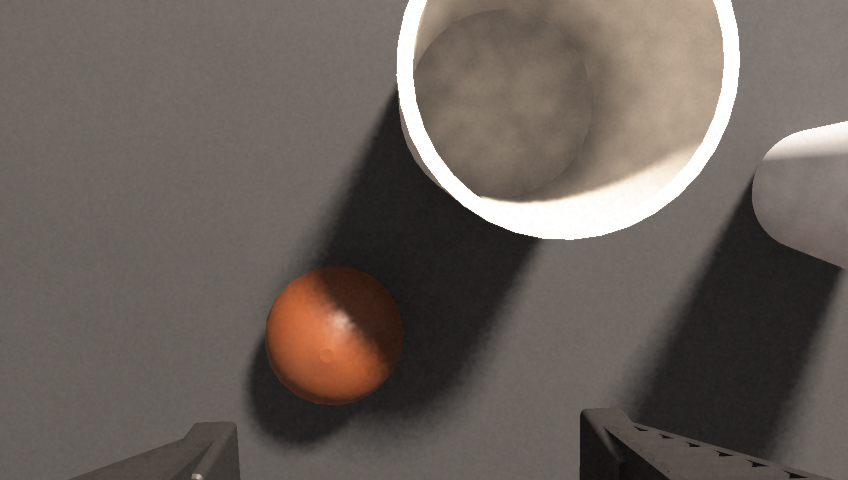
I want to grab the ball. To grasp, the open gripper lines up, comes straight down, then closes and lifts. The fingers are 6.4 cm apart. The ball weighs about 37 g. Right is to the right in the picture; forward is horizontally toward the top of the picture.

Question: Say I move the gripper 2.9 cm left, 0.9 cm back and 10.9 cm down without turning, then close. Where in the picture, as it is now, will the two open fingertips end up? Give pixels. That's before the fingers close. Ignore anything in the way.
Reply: [236, 344] and [415, 339]

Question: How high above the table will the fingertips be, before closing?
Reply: 2.5 cm

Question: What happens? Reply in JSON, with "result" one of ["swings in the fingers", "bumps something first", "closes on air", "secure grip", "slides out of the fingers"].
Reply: {"result": "secure grip"}

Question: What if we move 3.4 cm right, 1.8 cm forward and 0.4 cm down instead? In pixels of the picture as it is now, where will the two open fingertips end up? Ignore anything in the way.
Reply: [423, 364] and [750, 353]
